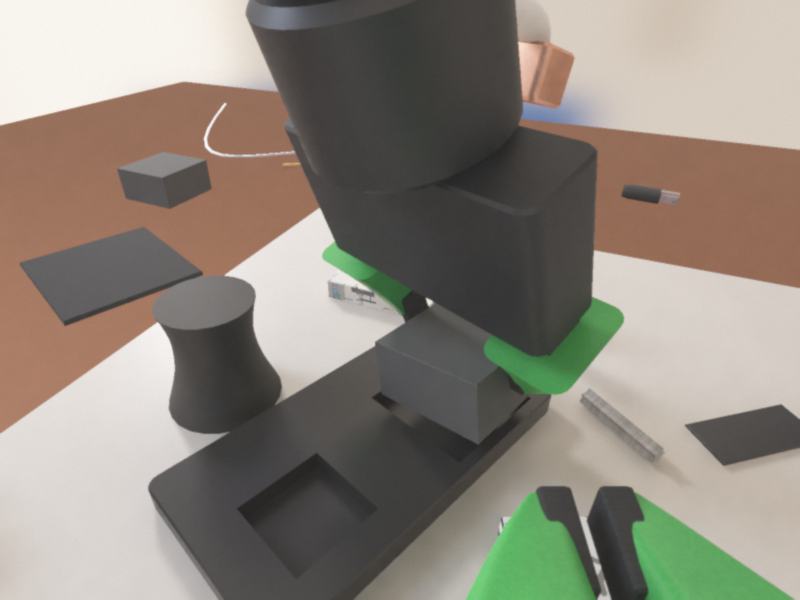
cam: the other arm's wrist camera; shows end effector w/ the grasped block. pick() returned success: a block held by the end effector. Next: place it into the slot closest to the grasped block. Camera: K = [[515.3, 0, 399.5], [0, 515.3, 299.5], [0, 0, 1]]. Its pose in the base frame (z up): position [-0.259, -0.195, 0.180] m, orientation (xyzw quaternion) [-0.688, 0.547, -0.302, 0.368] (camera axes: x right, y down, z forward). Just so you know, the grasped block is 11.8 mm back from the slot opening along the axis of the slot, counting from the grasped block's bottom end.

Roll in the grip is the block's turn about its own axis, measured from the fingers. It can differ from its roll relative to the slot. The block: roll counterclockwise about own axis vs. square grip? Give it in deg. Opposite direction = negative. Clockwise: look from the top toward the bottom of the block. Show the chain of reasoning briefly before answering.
Across its bottom, its midline runs from [420, 366] to [515, 409]
Square in the fingers, that would run from [422, 364] to [512, 411]
So it's rolled about 4° counterclockwise
=> 4

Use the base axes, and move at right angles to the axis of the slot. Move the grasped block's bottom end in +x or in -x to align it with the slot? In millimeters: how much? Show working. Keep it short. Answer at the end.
Move right ≈ -5.4 mm, along [0.06, -1.00, 0.00]
Move away from the camera ≈ 4.1 mm, along [1.00, 0.06, 0.00]
x: -5.4 × 0.06 + 4.1 × 1.0 = 3.8 mm
=> +x, 3.8 mm

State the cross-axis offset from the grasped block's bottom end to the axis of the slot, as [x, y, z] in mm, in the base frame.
[3.8, 5.6, 0.0]

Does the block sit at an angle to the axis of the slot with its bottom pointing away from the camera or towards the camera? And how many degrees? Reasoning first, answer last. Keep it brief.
Bottom at [464, 386]
20 mm back along its center line: [462, 348]
If it were straight, that would be at [468, 351]
The difference has a component of 2.2 px away from the camera
At about 1.45 px/mm, that's 2.2 / 1.45 = 1.5 mm
Its top leans asin(1.5 / 20) = 4° that way, so its bottom points towards the camera
=> Towards, 4°

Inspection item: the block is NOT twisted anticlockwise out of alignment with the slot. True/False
False

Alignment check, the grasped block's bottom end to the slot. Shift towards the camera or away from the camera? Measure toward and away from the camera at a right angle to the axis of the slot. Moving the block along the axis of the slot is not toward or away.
Away

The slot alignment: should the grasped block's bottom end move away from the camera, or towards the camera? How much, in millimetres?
Away, 4.1 mm

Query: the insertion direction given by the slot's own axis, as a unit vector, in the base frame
[0.00, 0.00, -1.00]

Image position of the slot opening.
[451, 397]

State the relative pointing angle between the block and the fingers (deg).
21°

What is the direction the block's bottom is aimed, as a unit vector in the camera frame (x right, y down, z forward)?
[0.09, 0.88, 0.46]

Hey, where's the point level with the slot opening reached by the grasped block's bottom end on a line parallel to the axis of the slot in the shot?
[462, 405]

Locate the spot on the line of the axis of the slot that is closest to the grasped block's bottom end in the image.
[453, 378]
